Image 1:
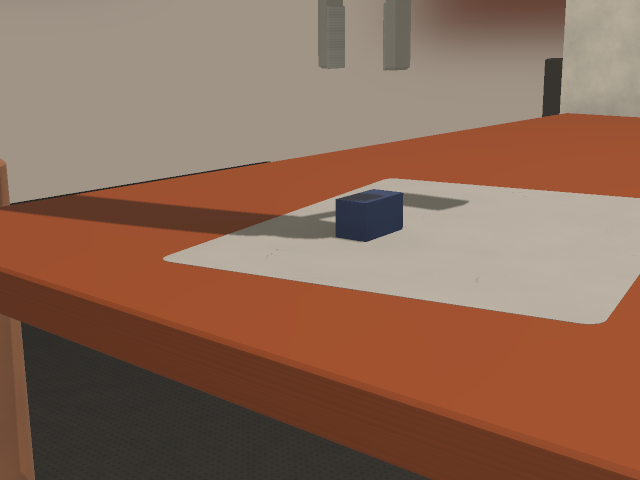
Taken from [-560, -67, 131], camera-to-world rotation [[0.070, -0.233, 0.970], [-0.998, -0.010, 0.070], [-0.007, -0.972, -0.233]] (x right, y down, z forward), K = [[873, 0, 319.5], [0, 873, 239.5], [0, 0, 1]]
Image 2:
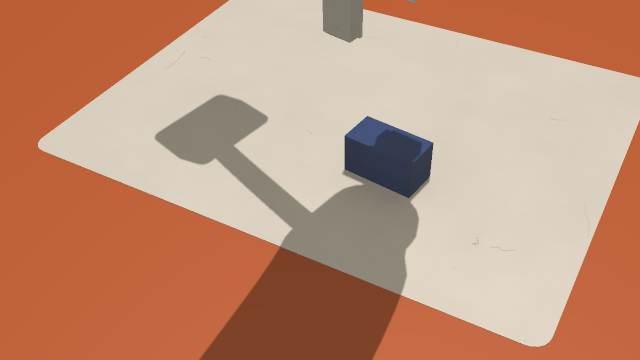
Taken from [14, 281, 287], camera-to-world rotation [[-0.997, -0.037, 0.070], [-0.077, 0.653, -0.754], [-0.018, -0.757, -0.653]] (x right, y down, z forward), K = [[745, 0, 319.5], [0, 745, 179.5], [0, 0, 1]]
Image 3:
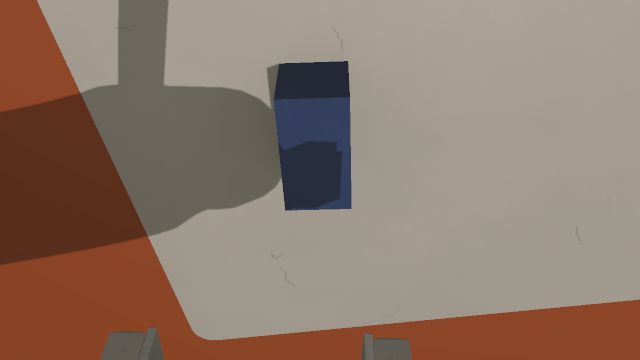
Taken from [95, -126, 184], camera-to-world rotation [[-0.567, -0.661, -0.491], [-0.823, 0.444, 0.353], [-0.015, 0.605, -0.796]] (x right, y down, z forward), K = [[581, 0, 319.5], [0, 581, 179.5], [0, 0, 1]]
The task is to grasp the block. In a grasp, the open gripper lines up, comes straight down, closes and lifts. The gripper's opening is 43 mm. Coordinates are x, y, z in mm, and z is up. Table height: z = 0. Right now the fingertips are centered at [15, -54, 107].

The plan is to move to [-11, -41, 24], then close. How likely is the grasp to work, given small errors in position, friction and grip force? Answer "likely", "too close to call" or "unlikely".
too close to call

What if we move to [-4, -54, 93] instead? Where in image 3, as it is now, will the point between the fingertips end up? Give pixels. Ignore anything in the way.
[314, 348]

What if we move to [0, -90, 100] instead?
[437, 309]

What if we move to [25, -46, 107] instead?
[205, 342]

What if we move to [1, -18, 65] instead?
[211, 302]
